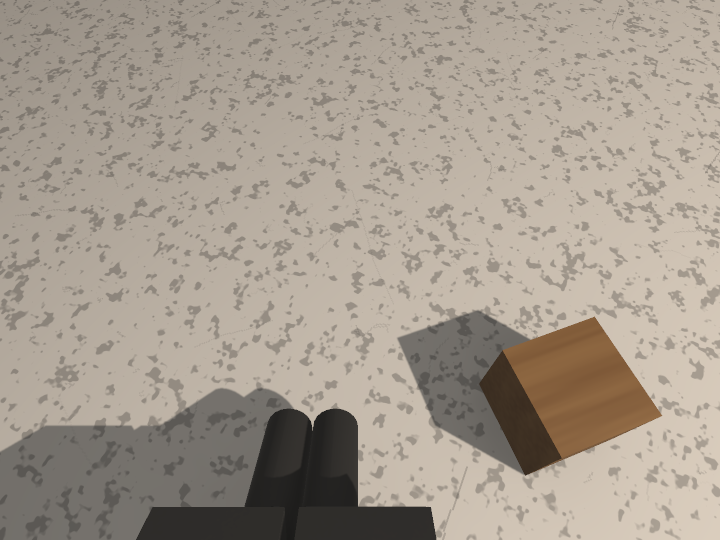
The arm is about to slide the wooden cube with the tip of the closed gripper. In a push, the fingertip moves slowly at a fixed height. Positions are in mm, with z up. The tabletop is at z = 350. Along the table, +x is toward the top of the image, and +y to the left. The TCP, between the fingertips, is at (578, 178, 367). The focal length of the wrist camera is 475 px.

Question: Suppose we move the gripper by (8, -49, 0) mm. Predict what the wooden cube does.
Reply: It slides along with almost no turn.

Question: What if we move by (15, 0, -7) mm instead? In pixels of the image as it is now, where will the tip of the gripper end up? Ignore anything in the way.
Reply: (318, 376)

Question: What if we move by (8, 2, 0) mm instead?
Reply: (307, 397)
